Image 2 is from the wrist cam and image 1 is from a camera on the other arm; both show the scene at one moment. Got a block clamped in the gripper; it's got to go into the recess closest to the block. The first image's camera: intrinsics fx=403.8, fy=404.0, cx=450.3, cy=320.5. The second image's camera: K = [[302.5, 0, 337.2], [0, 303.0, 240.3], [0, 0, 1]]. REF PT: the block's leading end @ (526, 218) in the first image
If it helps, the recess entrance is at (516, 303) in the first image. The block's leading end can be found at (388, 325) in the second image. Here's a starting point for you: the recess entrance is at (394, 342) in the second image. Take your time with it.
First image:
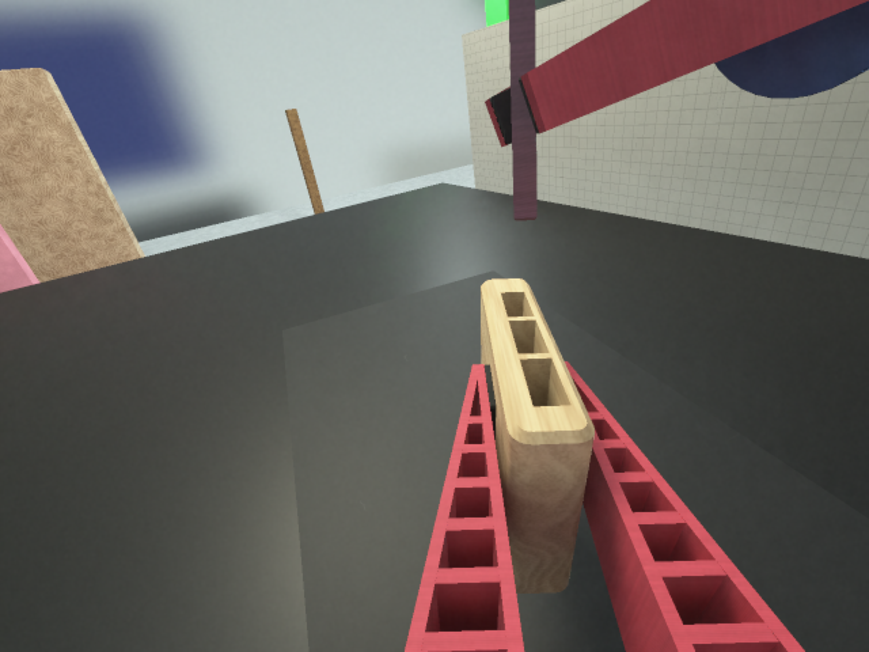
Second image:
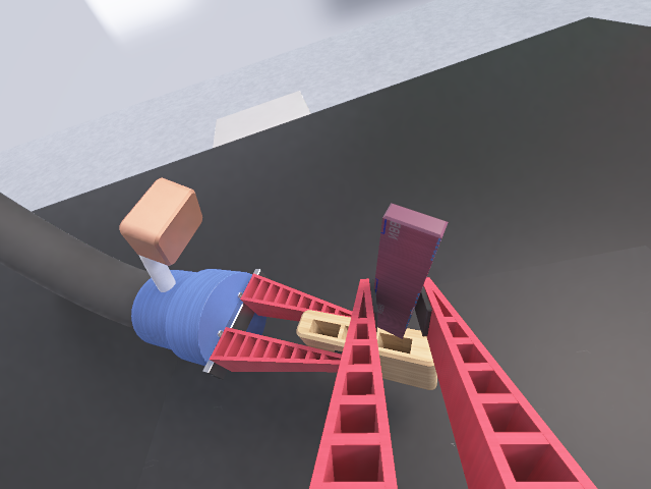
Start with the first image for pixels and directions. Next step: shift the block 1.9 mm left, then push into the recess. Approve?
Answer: Not yet. Swing the block's tail end 4° right and 11° to the near side, pivoting on its tip. Roll it 11° counterclockwise, as seen from its tail end. Then make that move, and guide it straight in.
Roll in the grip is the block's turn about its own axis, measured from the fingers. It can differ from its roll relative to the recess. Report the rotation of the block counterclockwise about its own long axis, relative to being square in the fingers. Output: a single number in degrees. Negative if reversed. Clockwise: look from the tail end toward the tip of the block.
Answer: -28
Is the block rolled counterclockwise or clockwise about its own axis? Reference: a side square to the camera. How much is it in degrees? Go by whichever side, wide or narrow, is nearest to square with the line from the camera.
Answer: 1° clockwise
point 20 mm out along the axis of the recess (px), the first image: (518, 250)
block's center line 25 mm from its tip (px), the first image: (524, 135)
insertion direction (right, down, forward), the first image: [0.04, 0.88, 0.47]
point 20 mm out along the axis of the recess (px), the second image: (390, 330)
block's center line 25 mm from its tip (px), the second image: (393, 305)
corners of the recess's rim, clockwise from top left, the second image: (379, 332), (412, 339), (410, 354), (376, 346)
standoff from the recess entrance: 30.5 mm
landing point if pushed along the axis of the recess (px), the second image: (393, 346)
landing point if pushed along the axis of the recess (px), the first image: (521, 303)
